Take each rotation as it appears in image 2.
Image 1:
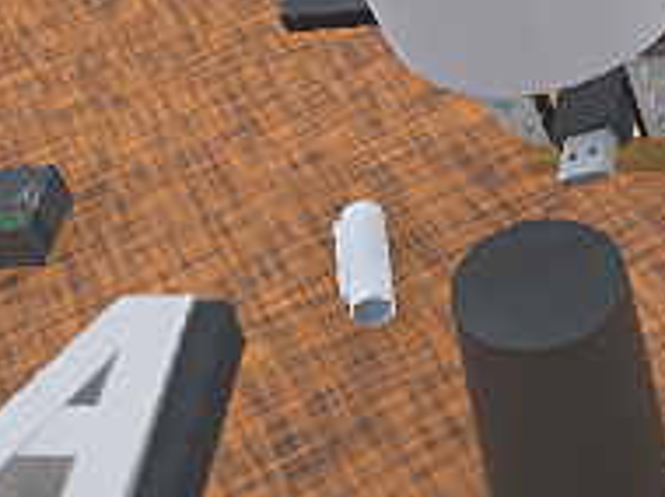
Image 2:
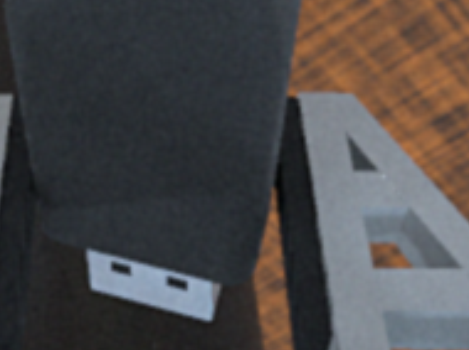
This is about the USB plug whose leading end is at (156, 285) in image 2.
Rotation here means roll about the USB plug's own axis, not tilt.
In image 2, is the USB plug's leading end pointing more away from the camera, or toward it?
Away
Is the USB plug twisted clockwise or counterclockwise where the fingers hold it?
Clockwise
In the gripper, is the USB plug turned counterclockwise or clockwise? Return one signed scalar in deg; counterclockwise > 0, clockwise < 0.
-16
